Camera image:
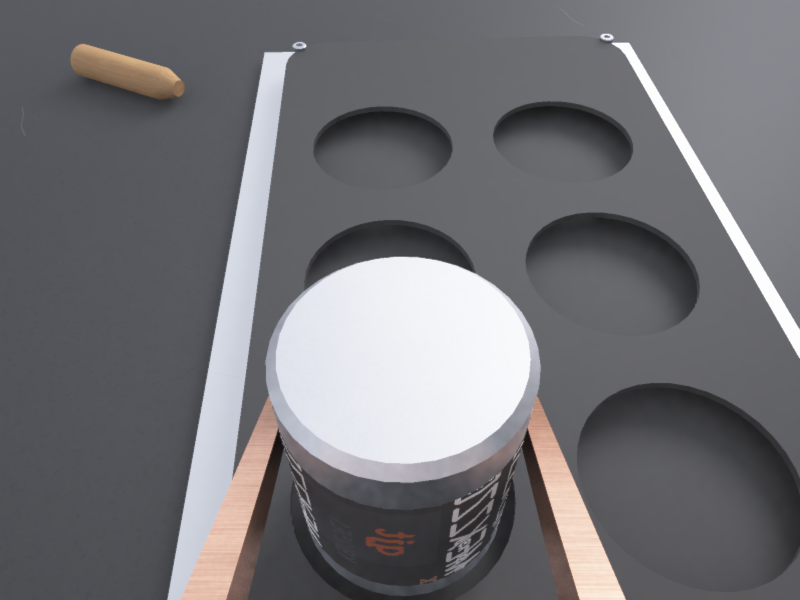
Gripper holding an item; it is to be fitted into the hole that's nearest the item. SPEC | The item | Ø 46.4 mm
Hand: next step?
It's lined up and straight, so guide it straight in.
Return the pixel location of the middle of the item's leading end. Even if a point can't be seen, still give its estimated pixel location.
(402, 495)
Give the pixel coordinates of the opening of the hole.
(402, 490)
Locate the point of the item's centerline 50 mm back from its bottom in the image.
(402, 377)
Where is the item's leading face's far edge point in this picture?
(402, 417)
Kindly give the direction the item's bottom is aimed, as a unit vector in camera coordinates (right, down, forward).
[0.00, 0.66, 0.75]
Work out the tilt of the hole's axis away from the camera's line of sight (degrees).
24.1 deg
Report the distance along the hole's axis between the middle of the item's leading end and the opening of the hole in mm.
1.5 mm
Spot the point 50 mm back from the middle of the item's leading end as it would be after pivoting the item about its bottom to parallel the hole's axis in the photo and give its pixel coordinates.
(402, 376)
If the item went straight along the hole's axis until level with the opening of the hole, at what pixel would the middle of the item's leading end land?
(402, 497)
